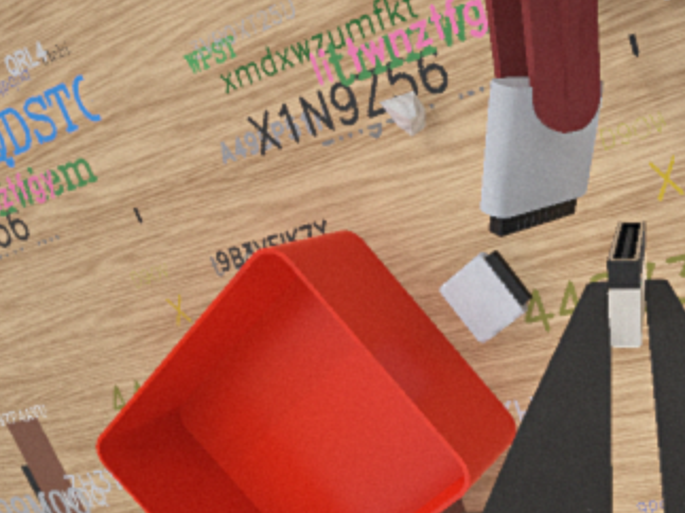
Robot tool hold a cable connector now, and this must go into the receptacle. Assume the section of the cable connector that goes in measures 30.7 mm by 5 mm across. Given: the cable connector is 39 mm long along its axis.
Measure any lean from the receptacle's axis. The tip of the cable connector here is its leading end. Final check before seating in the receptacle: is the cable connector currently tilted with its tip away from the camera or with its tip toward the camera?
It is tilted with its tip 7° away from the camera.
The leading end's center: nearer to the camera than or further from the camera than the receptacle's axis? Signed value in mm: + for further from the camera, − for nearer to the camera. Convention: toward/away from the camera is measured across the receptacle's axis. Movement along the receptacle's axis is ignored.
+13.0
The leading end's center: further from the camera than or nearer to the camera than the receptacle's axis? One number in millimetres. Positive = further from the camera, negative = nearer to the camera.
+13.0
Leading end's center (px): [534, 221]
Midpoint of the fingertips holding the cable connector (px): [551, 125]
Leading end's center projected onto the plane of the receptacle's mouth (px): [535, 229]
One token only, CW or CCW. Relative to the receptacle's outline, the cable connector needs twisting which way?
CCW
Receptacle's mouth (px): [627, 239]
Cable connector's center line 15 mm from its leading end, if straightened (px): [529, 168]
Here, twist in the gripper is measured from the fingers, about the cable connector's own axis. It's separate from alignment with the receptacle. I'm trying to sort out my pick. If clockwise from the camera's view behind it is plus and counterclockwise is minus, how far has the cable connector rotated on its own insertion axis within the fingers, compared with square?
-15°
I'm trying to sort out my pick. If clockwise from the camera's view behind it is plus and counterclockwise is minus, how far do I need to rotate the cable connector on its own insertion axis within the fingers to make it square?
15°
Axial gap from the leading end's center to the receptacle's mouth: 2.1 mm
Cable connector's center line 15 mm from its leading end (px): [541, 171]
